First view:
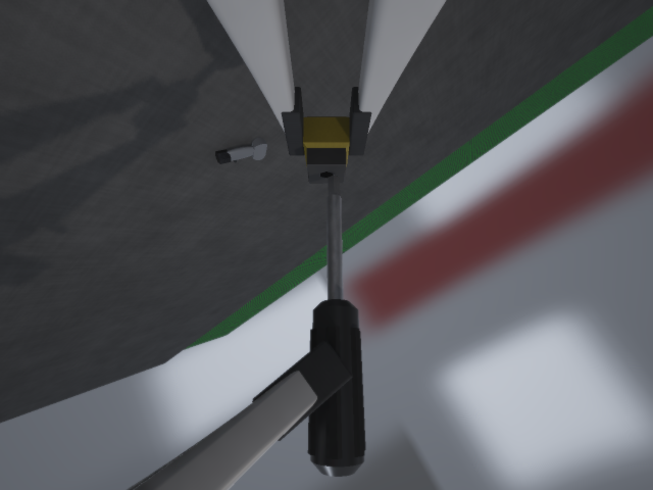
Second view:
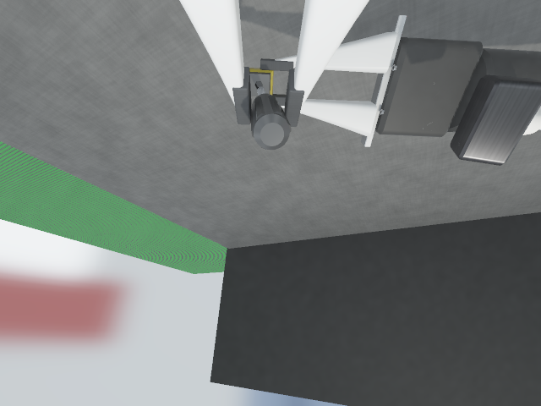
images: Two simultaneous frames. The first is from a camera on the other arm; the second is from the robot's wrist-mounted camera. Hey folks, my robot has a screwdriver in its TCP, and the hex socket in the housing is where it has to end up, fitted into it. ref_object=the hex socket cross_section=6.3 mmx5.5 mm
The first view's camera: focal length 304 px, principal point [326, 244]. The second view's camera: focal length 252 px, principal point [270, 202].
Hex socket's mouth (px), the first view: [326, 175]
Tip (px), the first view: [333, 178]
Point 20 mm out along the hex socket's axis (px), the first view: [326, 217]
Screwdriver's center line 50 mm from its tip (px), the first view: [335, 289]
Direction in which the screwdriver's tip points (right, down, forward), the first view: [0.00, -0.92, 0.39]
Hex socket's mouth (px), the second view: [258, 85]
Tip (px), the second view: [260, 90]
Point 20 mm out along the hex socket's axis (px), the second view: [255, 89]
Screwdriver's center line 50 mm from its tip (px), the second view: [264, 105]
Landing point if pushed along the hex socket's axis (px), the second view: [261, 89]
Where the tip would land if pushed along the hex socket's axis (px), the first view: [333, 172]

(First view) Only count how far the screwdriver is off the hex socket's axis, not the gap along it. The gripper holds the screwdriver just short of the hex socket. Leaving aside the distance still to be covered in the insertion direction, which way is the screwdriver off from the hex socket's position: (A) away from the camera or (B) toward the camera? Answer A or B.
B

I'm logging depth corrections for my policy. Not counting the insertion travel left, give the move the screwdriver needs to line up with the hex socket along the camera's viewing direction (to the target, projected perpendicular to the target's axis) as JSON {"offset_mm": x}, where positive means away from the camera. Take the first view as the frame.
{"offset_mm": 2.0}

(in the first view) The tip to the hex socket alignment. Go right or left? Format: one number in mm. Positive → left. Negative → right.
3.2

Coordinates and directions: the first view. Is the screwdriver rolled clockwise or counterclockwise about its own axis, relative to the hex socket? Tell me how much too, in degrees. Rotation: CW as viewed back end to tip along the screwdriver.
Unclear from this view: probably between 26 deg clockwise and 5 deg counterclockwise. I'd look again from closer, or from another side.

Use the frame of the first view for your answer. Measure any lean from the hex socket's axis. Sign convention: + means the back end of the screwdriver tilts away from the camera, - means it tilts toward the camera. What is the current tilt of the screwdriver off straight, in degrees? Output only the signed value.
-9

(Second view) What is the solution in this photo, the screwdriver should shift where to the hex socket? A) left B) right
A

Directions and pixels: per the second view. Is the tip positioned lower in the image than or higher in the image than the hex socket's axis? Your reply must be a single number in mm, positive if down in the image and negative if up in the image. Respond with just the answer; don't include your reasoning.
3.3

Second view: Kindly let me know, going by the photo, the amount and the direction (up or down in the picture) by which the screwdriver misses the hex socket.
Down, 3.3 mm
